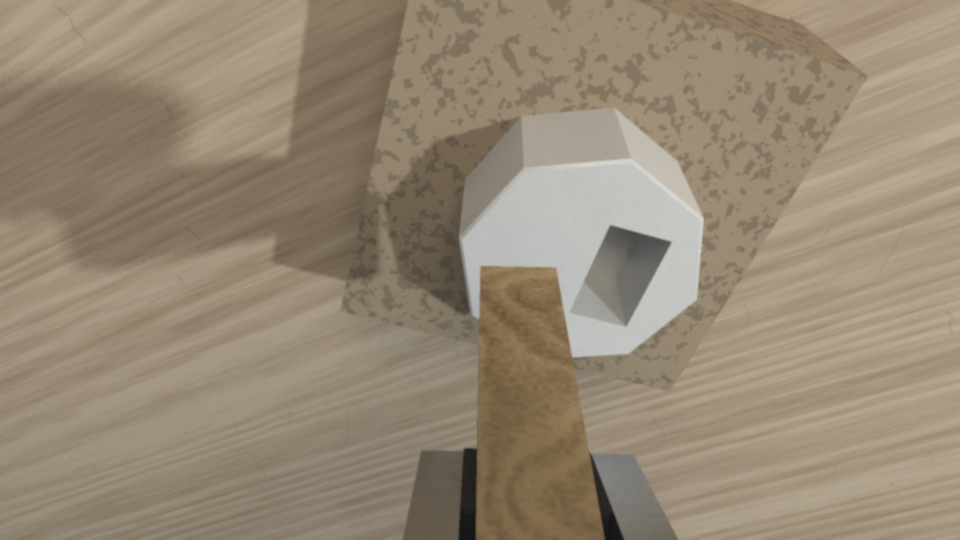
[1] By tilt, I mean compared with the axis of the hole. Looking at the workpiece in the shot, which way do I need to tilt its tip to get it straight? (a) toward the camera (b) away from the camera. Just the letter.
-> a
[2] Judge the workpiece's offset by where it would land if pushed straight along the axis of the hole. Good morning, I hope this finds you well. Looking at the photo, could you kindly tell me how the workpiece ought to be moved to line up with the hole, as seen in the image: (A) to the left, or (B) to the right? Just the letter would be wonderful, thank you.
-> B
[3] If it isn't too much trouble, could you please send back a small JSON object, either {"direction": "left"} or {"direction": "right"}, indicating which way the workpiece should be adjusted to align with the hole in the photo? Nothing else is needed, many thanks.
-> {"direction": "right"}
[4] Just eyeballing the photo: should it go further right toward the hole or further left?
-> It should go further right.
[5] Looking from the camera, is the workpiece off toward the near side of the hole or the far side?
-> Near side
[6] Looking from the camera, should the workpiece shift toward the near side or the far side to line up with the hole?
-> Far side
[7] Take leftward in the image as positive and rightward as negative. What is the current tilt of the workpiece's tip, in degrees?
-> 2.2°
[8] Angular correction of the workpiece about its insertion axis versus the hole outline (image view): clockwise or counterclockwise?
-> clockwise
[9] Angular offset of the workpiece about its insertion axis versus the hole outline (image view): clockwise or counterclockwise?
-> counterclockwise
